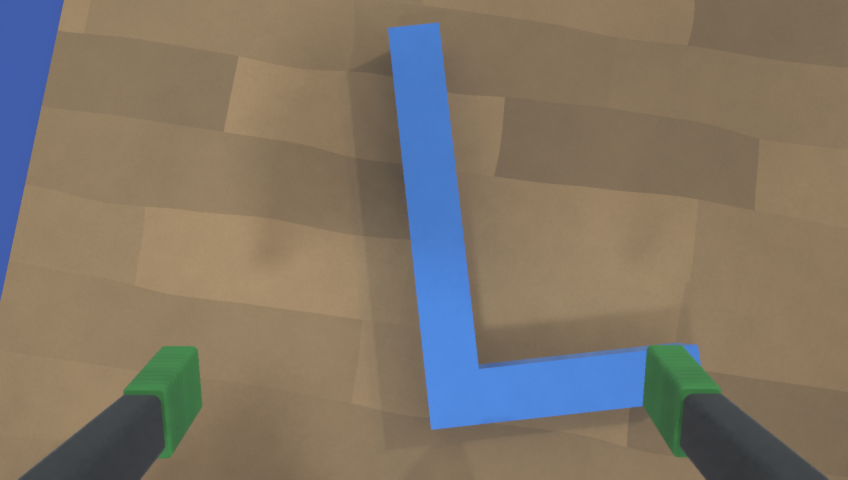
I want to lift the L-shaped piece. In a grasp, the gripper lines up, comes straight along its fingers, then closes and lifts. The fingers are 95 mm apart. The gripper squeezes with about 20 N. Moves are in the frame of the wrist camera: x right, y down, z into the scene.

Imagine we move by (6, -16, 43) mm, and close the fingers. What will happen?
It's held firmly, and lifts cleanly.

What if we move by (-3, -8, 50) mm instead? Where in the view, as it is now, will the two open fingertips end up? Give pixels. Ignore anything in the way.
(244, 317) and (581, 317)

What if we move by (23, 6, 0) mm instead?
(307, 405) and (750, 404)

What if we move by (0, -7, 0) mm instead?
(200, 345) and (643, 344)
